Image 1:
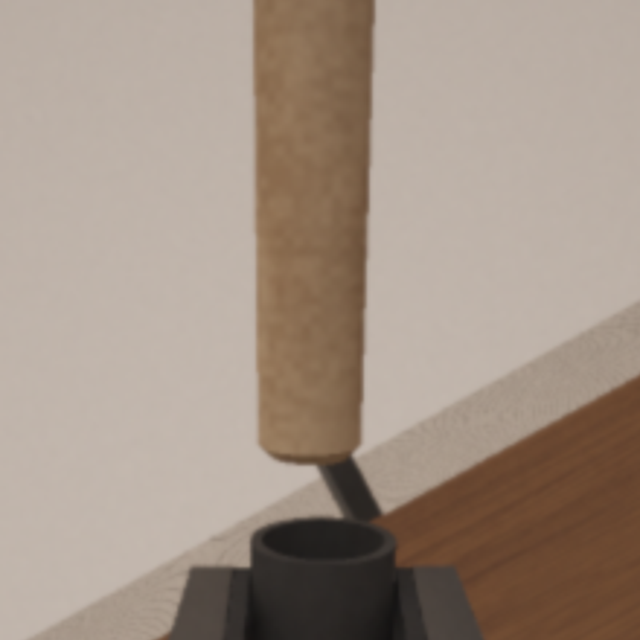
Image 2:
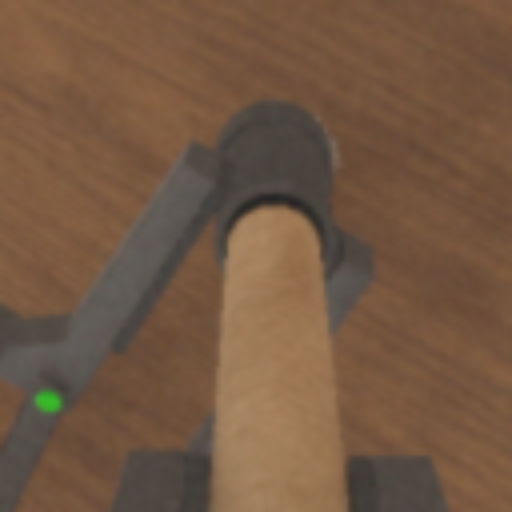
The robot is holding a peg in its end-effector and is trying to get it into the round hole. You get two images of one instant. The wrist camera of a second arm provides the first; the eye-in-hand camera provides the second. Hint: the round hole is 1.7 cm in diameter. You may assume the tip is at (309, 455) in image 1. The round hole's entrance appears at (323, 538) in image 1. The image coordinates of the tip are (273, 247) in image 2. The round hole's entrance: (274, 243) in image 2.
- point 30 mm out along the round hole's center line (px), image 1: (326, 314)
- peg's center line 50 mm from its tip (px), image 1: (313, 38)
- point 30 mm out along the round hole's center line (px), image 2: (275, 317)
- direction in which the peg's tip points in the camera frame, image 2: [0.04, -0.50, 0.86]
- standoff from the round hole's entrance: 11.0 mm
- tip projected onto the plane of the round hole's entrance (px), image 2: (272, 222)
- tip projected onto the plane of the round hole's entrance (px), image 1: (308, 532)

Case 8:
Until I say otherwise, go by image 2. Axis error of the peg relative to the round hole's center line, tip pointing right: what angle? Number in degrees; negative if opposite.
0

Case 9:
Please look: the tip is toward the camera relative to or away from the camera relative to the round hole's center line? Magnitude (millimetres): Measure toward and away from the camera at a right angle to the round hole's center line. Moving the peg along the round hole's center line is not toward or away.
toward, 3.4 mm

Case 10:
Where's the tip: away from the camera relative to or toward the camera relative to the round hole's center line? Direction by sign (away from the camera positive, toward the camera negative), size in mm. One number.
-3.4

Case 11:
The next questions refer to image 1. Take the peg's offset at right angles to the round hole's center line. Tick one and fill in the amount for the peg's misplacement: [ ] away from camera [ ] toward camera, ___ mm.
Away from camera, 2.7 mm

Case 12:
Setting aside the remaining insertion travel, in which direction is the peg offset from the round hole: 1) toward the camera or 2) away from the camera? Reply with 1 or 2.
2
